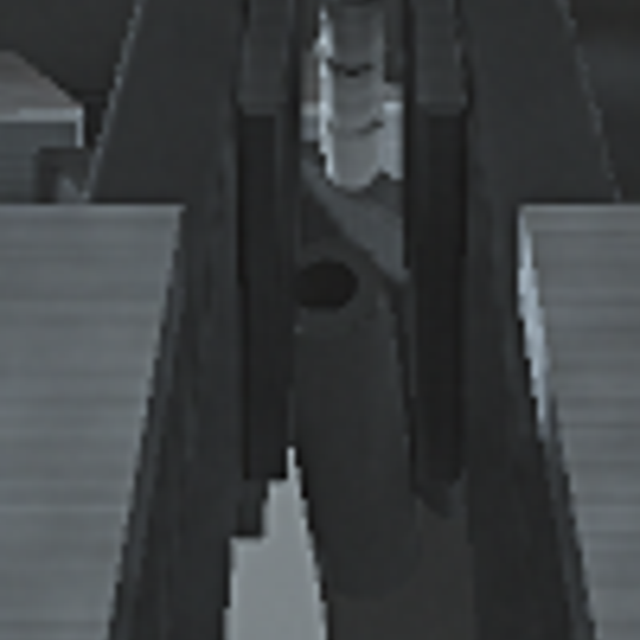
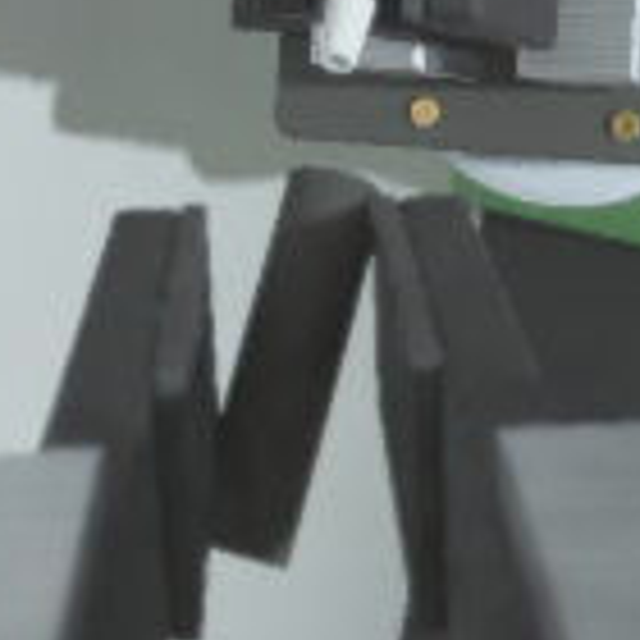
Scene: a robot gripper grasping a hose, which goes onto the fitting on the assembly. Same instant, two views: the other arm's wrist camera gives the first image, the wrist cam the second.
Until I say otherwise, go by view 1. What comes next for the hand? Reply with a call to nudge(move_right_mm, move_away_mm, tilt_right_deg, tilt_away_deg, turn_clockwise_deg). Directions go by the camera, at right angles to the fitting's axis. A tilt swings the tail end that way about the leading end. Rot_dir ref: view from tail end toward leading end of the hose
nudge(2.0, 2.9, -5, 10, 0)
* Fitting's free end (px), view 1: (351, 167)
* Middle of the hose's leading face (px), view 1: (325, 285)
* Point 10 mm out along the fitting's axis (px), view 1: (351, 241)
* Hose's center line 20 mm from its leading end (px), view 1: (351, 446)
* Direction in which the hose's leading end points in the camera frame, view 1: [-0.10, -0.78, -0.61]
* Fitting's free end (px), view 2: (336, 62)
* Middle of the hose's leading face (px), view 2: (338, 183)
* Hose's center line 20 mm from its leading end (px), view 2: (280, 392)
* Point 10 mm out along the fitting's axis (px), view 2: (314, 152)
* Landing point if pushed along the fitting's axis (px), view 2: (362, 80)
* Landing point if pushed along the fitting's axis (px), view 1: (324, 202)

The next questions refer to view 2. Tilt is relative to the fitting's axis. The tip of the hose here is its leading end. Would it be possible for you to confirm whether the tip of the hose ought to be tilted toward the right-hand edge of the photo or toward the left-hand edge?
It ought to be tilted toward the left-hand edge.
